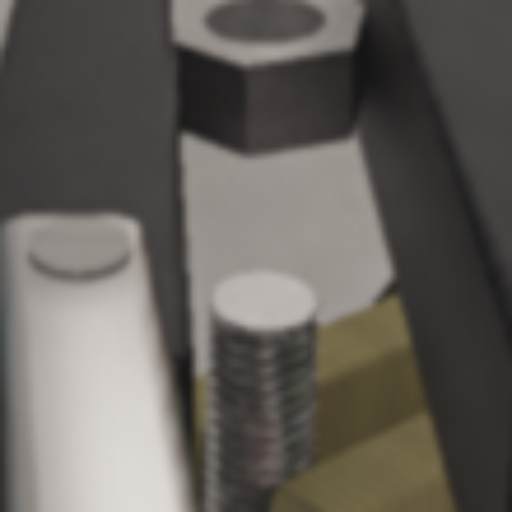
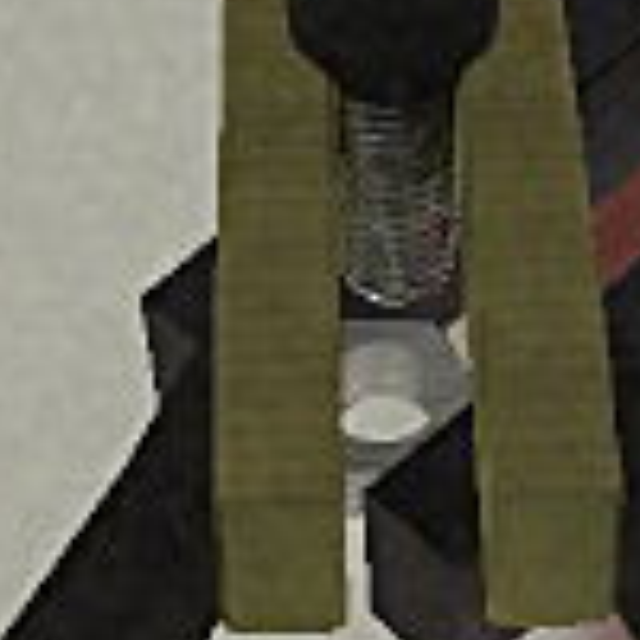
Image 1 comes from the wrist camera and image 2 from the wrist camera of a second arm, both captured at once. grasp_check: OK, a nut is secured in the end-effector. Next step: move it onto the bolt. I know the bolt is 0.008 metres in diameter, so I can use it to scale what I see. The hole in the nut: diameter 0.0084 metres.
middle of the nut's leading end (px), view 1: (266, 111)
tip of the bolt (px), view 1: (264, 300)
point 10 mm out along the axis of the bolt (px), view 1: (267, 170)
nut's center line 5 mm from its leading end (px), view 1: (265, 44)
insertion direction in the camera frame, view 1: [-0.01, 0.96, 0.27]
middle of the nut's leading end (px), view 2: (381, 391)
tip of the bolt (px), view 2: (396, 259)
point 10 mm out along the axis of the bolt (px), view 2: (397, 348)
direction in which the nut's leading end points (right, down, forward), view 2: [-0.01, -0.63, -0.78]
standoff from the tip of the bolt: 13.7 mm
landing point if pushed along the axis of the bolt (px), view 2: (378, 271)
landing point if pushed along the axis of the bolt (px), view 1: (261, 288)

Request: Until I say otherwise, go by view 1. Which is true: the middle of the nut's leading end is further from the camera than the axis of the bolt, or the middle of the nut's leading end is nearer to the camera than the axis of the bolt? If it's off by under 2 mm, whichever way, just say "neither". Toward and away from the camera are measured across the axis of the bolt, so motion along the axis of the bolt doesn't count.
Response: neither

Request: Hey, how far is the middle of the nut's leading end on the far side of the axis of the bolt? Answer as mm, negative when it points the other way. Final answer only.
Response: 1.6

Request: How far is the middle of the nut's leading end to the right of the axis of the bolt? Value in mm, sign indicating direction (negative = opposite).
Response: -0.2
